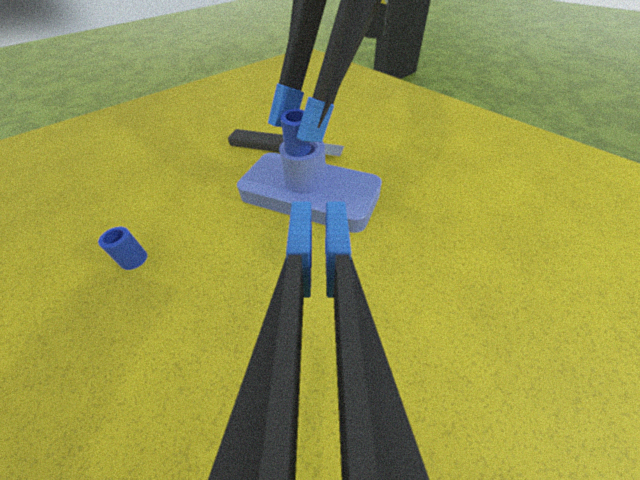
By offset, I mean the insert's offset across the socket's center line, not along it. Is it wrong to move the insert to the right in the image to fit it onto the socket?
No
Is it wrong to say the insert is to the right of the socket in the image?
Yes
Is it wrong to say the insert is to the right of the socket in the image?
Yes
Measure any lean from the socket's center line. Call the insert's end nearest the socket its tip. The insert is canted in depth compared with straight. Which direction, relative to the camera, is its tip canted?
Away from the camera
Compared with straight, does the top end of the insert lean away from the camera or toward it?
toward
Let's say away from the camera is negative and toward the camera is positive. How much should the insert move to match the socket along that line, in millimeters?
-3.4 mm
